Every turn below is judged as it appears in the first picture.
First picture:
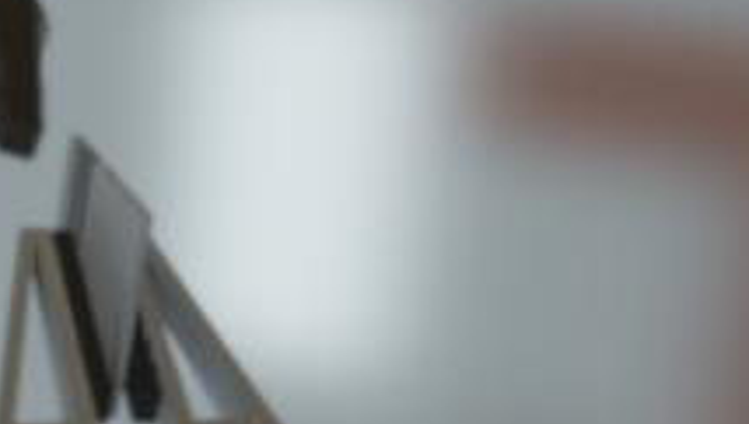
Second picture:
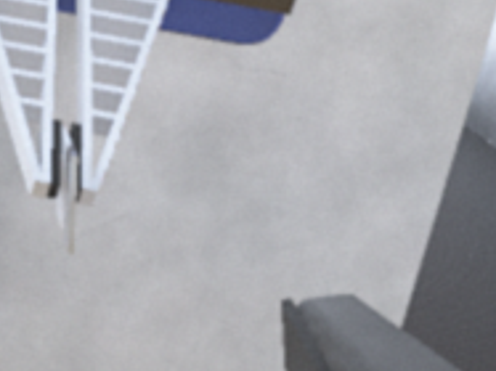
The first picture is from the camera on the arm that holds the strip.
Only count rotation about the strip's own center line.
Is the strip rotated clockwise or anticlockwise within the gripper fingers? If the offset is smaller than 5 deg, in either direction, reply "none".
Clockwise
